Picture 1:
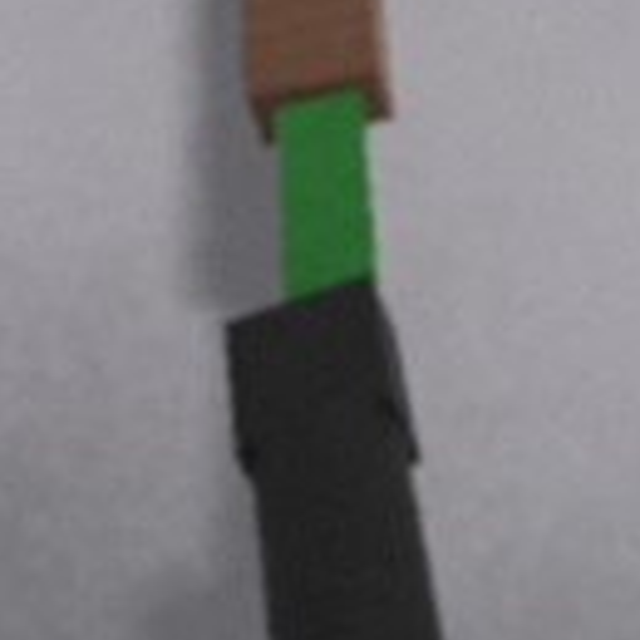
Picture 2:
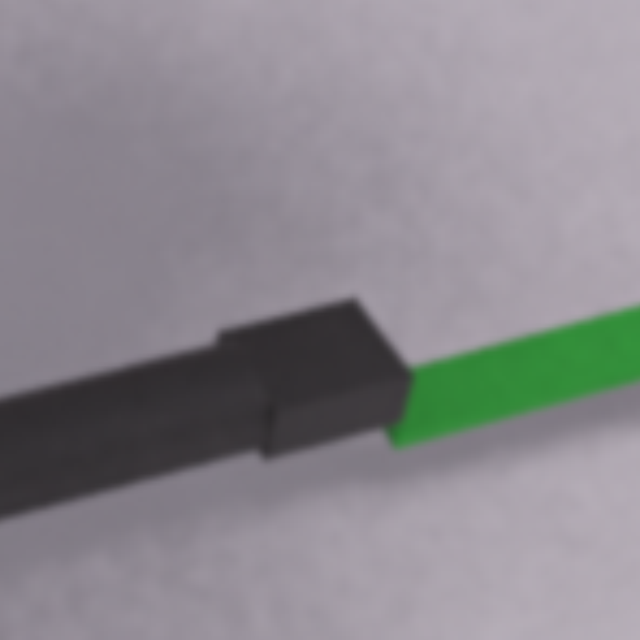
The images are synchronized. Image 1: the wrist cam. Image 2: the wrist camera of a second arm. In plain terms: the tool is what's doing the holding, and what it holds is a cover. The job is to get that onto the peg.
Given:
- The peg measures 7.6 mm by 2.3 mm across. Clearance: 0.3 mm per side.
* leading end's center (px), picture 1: (309, 327)
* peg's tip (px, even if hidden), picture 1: (337, 393)
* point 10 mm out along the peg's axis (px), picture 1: (343, 493)
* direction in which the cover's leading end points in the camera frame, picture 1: [-0.10, -0.56, 0.82]
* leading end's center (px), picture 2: (380, 359)
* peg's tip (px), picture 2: (380, 414)
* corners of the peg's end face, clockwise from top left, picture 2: (366, 378), (396, 436), (393, 451), (363, 393)
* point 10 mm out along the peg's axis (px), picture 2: (285, 440)
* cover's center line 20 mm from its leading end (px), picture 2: (192, 408)
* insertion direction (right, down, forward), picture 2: [0.94, -0.27, 0.21]
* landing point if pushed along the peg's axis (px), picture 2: (390, 356)
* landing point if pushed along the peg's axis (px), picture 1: (309, 317)
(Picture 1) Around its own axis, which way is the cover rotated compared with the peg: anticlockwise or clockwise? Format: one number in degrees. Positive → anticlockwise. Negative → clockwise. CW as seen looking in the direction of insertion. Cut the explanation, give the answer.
+5
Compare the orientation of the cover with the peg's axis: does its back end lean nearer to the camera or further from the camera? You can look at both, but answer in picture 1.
nearer
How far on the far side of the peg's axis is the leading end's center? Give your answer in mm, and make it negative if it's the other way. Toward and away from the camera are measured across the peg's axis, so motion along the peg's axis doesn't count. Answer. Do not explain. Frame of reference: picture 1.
-9
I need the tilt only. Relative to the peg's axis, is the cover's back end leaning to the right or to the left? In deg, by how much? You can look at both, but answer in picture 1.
3 degrees right
